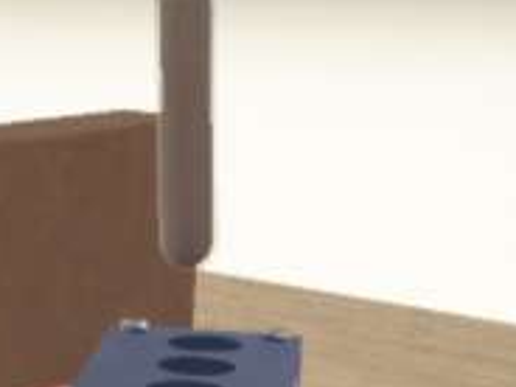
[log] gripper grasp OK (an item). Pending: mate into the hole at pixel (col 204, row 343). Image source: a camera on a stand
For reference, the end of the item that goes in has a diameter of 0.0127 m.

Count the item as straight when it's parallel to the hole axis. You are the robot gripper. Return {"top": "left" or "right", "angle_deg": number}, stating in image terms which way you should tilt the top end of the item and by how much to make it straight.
{"top": "right", "angle_deg": 4}
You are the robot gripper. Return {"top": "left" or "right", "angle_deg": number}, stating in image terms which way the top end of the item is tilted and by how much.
{"top": "left", "angle_deg": 4}
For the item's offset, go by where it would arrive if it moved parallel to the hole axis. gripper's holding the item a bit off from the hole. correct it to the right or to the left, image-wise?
to the right
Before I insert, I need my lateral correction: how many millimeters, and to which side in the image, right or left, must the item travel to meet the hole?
4.3 mm, right
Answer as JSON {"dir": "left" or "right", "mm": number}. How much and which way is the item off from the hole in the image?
{"dir": "left", "mm": 4.3}
